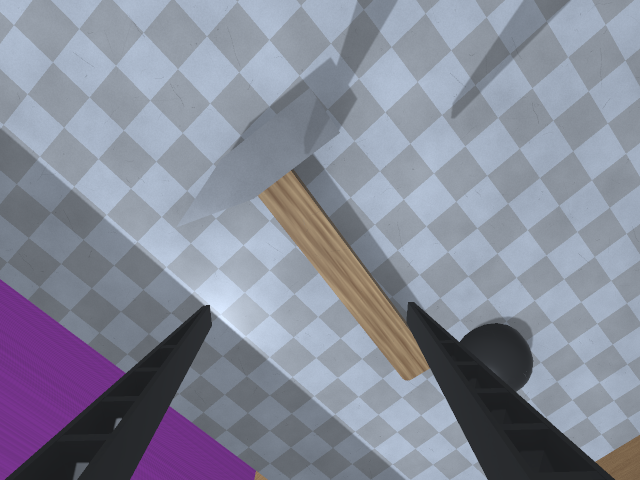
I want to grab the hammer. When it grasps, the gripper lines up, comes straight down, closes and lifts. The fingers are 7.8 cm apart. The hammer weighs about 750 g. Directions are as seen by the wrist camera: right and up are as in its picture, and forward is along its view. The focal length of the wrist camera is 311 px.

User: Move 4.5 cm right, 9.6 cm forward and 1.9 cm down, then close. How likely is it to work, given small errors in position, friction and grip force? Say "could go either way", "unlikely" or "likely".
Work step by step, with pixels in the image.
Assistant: Open fingertips: [322, 308] and [431, 307]
Their height above the table: 3.1 cm
Way in: clear.
Between the pads: nothing. They close 0.8 cm short of it.
Answer: unlikely

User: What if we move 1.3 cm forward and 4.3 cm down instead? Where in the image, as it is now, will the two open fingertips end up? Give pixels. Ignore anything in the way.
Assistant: [221, 407] and [399, 403]

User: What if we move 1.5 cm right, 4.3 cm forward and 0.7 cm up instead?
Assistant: [267, 282] and [412, 280]

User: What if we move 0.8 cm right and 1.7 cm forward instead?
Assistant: [241, 306] and [413, 303]

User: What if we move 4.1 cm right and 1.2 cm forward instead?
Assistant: [315, 308] and [492, 305]
